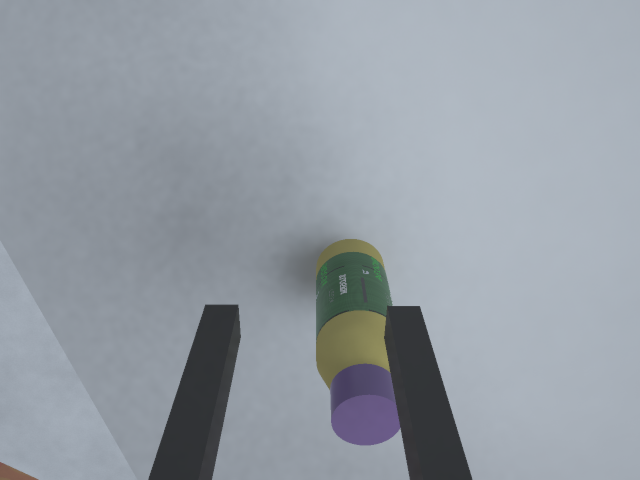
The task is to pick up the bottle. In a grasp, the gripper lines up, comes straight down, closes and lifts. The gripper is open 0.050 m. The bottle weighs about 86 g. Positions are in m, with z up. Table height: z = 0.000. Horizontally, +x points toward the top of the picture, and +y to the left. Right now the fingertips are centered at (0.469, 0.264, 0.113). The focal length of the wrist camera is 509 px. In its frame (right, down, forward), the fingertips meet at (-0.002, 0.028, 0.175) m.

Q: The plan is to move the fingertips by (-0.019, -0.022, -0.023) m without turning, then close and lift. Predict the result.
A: The fingers miss it, and close on air.

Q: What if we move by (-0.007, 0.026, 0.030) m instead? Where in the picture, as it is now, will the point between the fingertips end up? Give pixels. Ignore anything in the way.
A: (224, 400)

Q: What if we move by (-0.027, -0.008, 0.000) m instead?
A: (334, 379)

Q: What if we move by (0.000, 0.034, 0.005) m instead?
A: (210, 329)

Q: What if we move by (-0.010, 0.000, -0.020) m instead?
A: (313, 309)
